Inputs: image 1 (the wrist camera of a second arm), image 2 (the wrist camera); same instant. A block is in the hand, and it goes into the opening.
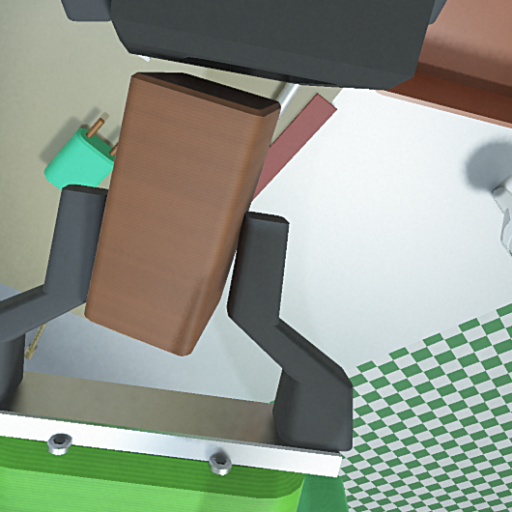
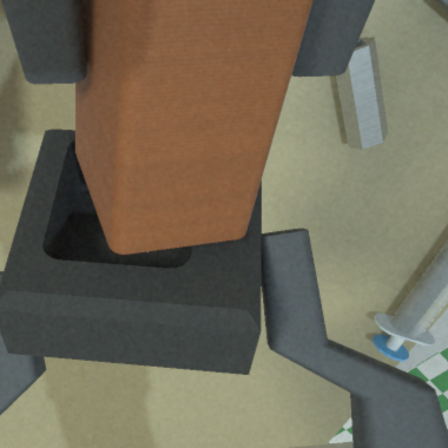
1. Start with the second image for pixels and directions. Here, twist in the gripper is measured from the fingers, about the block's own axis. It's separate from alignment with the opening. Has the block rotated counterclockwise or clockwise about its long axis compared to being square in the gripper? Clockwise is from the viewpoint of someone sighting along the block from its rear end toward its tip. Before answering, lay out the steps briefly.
Across its tip, its midline runs from (95, 199) to (213, 186)
Square in the fingers, that would run from (94, 189) to (217, 196)
So it's rolled about 15° counterclockwise
Answer: Counterclockwise
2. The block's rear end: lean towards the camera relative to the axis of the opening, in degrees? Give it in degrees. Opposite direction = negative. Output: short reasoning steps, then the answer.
Tip at (156, 192)
30 mm back along its center line: (179, 12)
If it were straight, that would be at (159, 21)
The difference has a component of 11.1 px farther from the camera
At about 4.11 px/mm, that's 11.1 / 4.11 = 2.7 mm
Its rear end leans asin(2.7 / 30) = 5° that way, so its tip points closer to the camera
Answer: -5
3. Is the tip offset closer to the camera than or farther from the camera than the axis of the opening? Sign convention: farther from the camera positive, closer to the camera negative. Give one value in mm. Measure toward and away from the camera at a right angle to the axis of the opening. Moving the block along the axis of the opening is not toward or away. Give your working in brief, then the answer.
The second image: tip at (156, 192), opening at (125, 197)
The first image: tip at (216, 88), opening at (247, 71)
Let g be the gap along the axis, d the offset away from the second image's camera, and s the offset to the right in the second image
s ≈ 5.5 mm
In the second image it looks 0.5 mm out along the axis: 0.73 g + 0.69 d - 0.02 s = 0.5
In the first image it looks 3.8 mm out along the axis: 1.0 g + 0.04 d = 3.8
Solving: g = 3.9 mm, d = -3.3 mm
Answer: -3.3
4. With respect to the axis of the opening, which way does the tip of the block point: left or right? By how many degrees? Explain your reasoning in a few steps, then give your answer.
Tip at (156, 192)
30 mm back along its center line: (179, 12)
If it were straight, that would be at (159, 21)
The difference has a component of 20.7 px right
At about 7.47 px/mm, that's 20.7 / 7.47 = 2.8 mm
Its rear end leans asin(2.8 / 30) = 5° that way, so its tip points left
Answer: Left, 5 degrees
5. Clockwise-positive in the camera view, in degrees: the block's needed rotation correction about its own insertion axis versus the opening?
22°
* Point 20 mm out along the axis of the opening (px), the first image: (228, 175)
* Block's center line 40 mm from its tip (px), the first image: (166, 275)
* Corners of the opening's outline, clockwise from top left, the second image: (70, 135), (200, 143), (190, 269), (38, 258)
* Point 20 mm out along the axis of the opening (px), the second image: (121, 100)
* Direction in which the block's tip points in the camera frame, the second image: [-0.07, 0.61, 0.79]
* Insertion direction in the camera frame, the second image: [0.02, 0.54, 0.84]
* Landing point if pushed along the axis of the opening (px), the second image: (155, 209)
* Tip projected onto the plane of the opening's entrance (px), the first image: (219, 65)
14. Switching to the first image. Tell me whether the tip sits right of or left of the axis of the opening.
Left
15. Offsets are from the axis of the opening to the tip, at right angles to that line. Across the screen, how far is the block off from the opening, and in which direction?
5.3 mm to the left
